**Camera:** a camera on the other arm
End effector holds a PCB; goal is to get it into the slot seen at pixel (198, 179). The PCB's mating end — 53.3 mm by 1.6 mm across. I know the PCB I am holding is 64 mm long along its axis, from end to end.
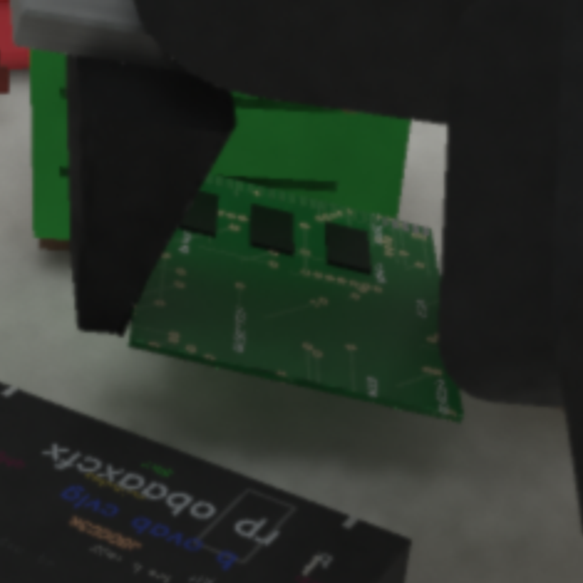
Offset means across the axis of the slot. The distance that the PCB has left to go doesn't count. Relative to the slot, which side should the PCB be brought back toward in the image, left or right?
Left
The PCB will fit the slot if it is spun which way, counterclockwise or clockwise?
counterclockwise
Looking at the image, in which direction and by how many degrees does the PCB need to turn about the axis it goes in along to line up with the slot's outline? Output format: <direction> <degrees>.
counterclockwise 11
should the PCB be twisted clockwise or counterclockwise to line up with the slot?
counterclockwise
